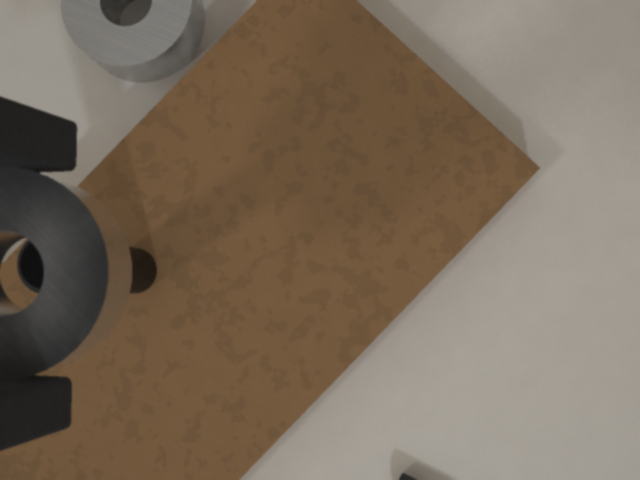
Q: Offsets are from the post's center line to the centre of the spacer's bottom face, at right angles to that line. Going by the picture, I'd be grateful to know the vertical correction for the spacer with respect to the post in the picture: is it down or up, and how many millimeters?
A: Up, 2 mm
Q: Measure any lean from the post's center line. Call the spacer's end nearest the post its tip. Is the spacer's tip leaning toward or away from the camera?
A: It's leaning away from the camera.
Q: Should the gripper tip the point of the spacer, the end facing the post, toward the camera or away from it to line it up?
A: Toward the camera
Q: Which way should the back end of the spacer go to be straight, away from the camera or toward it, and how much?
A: Away from the camera, 4 degrees.
